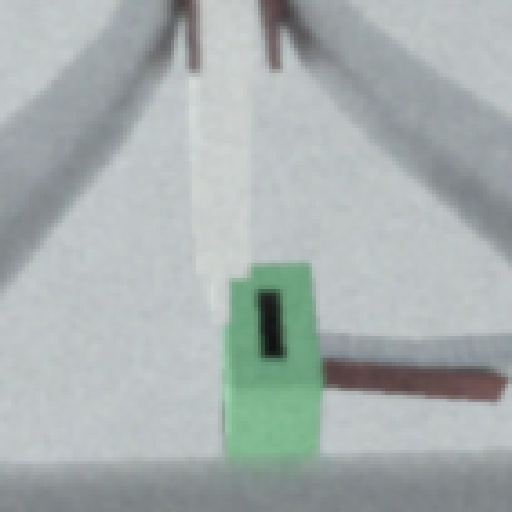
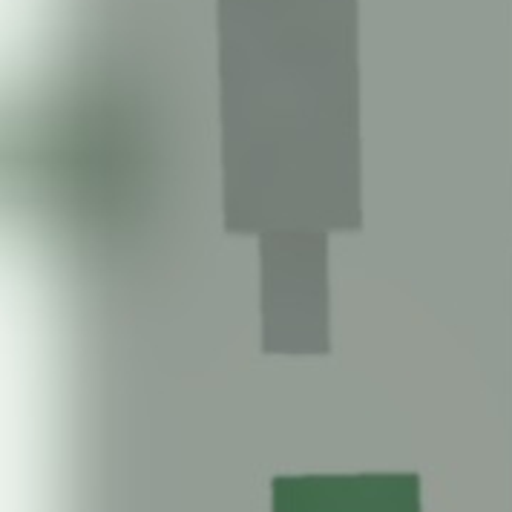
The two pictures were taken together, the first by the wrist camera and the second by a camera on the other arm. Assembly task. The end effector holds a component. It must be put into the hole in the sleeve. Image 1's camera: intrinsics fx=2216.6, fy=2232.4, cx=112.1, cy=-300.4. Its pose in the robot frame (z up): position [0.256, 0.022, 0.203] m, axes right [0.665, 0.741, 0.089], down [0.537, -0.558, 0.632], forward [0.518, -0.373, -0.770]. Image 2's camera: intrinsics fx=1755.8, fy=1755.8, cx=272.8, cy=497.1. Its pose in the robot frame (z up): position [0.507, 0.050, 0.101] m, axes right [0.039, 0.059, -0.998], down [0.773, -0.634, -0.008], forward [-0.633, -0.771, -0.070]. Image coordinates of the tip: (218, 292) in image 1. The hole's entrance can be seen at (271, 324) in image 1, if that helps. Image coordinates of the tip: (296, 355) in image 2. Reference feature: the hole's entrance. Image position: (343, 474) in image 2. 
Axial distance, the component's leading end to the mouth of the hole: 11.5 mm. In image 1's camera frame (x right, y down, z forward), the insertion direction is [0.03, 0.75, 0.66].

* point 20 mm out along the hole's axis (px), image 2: (338, 259)
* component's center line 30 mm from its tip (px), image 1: (218, 70)
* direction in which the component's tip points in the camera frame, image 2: [0.03, 1.00, 0.01]
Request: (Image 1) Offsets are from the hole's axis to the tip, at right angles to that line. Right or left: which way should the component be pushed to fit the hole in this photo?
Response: It should be pushed to the right.
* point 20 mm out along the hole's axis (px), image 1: (274, 191)
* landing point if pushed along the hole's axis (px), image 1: (218, 365)
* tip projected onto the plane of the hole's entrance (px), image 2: (299, 475)
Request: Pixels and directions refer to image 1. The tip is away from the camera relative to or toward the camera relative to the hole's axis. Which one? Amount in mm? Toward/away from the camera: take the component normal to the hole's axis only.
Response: toward, 4.5 mm
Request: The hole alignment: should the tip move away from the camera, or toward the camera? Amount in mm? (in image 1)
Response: away, 4.5 mm
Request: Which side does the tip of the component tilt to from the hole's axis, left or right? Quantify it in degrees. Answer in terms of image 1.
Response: 0 degrees
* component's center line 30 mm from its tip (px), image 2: (288, 41)
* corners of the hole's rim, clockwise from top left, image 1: (255, 289), (281, 288), (286, 359), (260, 360)
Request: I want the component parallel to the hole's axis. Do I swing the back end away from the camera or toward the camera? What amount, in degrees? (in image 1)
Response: 0 degrees
